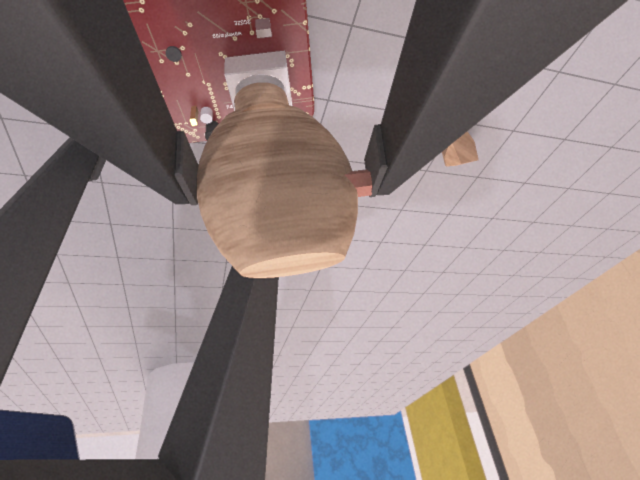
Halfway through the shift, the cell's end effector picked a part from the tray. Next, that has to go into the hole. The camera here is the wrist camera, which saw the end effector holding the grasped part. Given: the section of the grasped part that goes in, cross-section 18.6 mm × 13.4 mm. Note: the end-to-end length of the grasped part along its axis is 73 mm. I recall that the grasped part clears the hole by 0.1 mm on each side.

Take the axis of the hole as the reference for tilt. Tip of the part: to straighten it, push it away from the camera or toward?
Toward
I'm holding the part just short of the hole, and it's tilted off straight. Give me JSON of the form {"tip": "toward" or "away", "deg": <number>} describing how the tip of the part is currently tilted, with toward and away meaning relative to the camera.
{"tip": "away", "deg": 2}
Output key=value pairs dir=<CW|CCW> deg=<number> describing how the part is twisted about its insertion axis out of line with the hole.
dir=CW deg=5
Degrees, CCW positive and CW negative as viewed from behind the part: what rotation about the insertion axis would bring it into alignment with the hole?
5°
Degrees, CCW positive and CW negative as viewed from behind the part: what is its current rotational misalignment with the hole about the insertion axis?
-5°
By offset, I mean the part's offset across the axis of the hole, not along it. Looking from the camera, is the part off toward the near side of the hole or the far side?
Near side
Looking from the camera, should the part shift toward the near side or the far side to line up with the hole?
Far side
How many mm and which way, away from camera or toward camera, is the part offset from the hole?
4.7 mm toward the camera.
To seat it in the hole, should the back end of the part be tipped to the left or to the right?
left
